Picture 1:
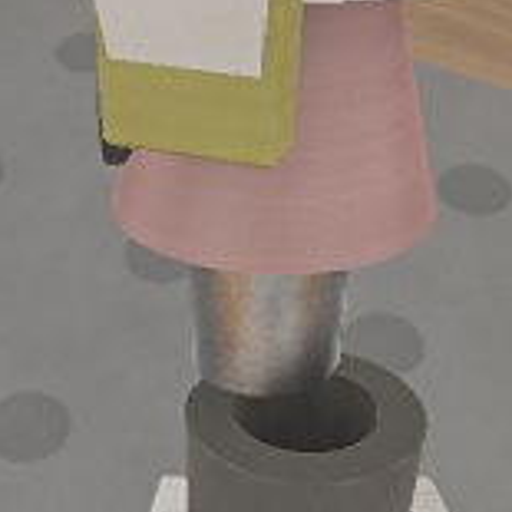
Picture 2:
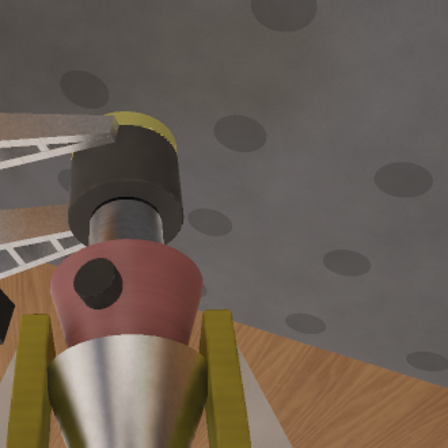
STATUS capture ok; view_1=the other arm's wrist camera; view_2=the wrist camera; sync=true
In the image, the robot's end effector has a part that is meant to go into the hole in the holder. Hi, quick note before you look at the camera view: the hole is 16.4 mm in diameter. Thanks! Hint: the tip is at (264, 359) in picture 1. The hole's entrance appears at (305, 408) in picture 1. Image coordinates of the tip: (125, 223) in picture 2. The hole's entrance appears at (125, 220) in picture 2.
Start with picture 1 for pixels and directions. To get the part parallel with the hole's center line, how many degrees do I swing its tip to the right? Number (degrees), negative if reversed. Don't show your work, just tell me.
0

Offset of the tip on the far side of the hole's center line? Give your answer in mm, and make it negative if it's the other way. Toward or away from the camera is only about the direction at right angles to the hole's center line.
1.4

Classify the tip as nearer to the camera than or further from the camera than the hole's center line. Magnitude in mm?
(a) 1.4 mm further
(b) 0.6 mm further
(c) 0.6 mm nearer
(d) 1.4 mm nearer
a

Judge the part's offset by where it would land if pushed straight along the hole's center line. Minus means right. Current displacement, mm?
4.9 mm
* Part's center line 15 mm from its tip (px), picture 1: (271, 226)
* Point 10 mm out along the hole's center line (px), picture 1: (312, 328)
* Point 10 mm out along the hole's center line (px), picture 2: (126, 255)
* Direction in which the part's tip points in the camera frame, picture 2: [-0.03, -0.64, 0.76]
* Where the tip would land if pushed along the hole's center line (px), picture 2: (125, 205)
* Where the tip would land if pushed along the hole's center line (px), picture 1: (262, 399)

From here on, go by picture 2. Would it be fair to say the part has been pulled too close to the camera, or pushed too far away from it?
pulled

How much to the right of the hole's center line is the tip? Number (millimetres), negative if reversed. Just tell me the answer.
0.0

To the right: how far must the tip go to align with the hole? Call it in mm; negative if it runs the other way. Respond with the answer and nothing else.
0.0
